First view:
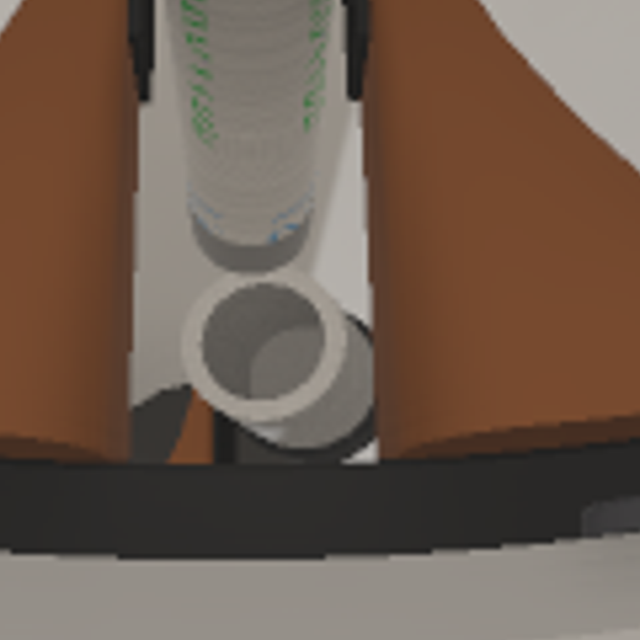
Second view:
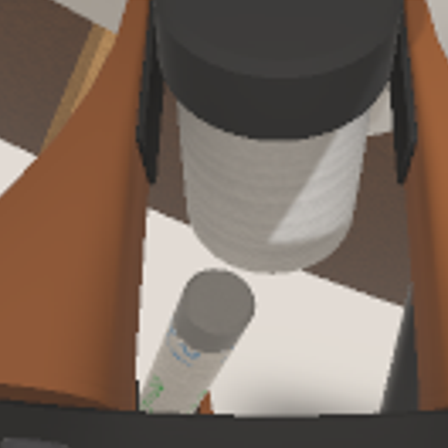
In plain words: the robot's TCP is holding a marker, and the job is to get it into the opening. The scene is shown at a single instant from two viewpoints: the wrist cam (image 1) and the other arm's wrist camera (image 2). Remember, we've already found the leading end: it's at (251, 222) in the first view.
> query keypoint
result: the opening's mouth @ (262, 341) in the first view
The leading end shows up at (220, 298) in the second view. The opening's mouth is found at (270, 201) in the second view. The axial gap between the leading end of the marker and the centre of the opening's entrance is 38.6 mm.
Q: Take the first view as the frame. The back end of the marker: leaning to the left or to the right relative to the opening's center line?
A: Right
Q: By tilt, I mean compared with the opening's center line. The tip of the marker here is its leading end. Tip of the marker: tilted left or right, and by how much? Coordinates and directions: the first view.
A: Left by 12.8°
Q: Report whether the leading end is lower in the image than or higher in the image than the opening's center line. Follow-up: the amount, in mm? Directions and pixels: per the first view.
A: Higher, 4.9 mm
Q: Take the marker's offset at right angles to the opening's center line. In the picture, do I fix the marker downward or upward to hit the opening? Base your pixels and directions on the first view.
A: Fix it downward in the picture.
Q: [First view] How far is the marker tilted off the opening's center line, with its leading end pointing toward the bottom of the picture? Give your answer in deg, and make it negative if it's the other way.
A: +2.1
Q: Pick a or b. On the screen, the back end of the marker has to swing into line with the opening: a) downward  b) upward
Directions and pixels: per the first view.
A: a
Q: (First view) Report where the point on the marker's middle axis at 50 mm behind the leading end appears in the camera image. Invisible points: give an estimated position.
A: (249, 8)
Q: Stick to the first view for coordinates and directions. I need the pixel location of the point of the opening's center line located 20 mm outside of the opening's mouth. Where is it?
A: (225, 308)
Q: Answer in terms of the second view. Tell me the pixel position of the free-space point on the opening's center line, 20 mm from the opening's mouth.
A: (267, 271)
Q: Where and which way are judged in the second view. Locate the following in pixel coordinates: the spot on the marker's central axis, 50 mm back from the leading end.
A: (174, 388)
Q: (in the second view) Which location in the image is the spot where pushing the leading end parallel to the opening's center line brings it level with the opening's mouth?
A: (213, 174)
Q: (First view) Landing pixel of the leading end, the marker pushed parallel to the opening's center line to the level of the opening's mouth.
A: (317, 302)
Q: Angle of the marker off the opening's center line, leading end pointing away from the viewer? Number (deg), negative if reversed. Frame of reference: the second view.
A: -1.6
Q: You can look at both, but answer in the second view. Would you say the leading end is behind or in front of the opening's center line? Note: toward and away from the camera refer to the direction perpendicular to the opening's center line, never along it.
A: Behind
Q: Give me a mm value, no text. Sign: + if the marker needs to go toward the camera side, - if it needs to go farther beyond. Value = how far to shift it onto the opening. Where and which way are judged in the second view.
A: 4.6
